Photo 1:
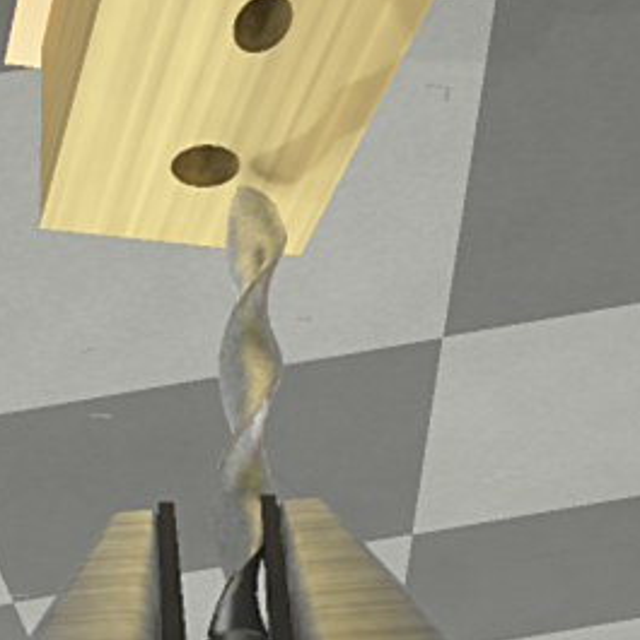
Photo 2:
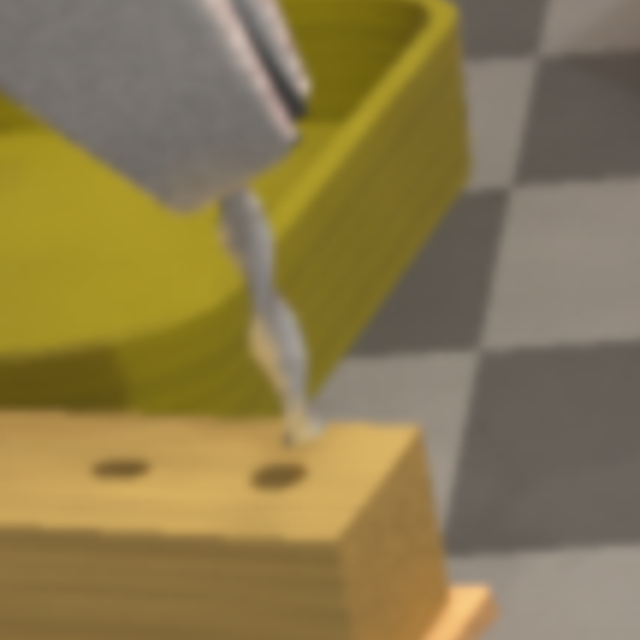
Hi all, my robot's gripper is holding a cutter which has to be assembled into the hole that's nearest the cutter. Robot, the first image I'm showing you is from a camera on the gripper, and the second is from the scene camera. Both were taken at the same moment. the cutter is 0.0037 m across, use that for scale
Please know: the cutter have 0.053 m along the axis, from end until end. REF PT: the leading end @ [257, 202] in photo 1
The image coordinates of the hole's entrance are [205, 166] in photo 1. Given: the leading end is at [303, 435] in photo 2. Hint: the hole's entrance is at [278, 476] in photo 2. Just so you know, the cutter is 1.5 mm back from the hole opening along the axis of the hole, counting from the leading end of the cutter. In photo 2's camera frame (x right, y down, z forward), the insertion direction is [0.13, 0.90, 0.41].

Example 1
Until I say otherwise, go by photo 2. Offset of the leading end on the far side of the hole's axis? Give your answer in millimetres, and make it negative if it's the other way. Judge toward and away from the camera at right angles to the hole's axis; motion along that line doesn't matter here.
2.6
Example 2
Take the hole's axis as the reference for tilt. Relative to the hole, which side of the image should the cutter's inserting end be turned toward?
Left
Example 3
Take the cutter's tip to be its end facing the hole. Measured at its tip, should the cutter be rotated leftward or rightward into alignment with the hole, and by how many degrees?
Leftward, 5°
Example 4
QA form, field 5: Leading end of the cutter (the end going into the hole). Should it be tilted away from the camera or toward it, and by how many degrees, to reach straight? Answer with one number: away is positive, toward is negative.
-4°
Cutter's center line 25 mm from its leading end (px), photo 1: [242, 571]
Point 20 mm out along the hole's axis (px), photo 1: [219, 464]
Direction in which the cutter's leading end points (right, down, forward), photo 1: [0.07, -0.85, 0.53]
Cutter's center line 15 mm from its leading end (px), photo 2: [252, 261]
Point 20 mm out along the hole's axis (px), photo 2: [231, 227]
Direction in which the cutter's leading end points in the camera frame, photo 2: [0.21, 0.85, 0.48]
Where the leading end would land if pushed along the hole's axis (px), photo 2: [307, 454]
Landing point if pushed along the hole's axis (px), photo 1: [256, 181]
